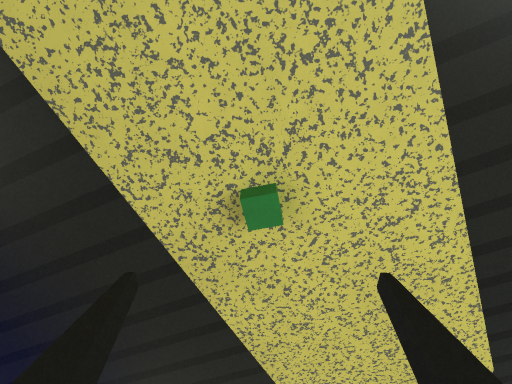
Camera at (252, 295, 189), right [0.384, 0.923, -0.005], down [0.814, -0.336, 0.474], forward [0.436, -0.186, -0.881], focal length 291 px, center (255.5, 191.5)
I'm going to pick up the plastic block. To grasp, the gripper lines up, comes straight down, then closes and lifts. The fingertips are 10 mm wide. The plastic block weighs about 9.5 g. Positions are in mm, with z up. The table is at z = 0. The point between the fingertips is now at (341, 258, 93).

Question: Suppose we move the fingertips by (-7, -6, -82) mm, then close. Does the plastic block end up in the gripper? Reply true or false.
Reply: false

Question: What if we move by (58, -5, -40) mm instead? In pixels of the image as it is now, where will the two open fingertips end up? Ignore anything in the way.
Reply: (202, 296) and (366, 297)

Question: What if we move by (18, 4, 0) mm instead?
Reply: (165, 303) and (393, 303)

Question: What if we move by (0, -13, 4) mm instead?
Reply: (108, 294) and (352, 295)

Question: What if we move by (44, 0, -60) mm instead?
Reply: (204, 259) and (359, 259)
